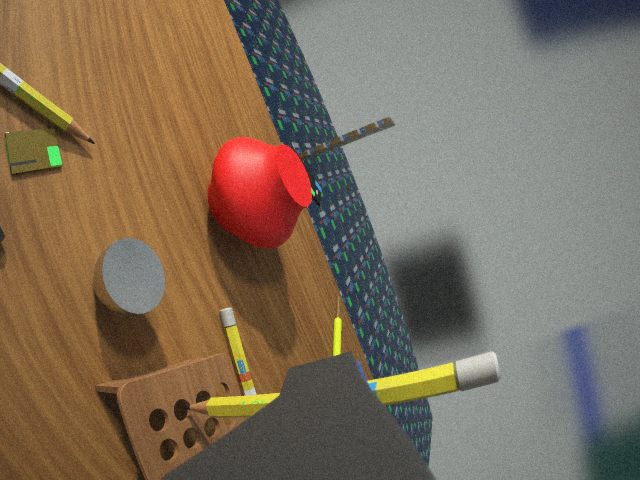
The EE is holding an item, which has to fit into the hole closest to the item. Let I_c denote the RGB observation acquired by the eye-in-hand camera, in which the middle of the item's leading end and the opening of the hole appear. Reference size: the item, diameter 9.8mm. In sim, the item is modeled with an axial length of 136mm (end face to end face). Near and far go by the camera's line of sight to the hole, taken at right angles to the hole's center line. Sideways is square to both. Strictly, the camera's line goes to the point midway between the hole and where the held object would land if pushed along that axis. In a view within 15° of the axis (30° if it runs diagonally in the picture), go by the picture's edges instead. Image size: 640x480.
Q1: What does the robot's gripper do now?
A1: Shift the item 1.4 mm toward the bottom of the picture and 1.5 mm nearer to the camera. Then slide it straight in.
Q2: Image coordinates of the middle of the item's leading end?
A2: (185, 407)
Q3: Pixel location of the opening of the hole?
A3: (182, 410)
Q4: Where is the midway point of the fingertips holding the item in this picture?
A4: (330, 393)
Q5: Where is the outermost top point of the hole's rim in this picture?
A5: (182, 399)
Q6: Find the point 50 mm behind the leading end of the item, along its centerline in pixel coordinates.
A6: (265, 405)
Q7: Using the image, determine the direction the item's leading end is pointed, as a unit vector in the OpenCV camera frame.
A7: [-0.87, 0.31, 0.39]
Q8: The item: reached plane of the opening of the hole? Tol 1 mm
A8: yes
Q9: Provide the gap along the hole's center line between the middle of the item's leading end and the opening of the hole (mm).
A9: 0.2 mm
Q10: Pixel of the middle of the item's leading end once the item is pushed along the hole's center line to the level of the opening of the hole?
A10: (185, 407)
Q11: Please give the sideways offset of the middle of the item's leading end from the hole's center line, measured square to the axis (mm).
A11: 2.1 mm
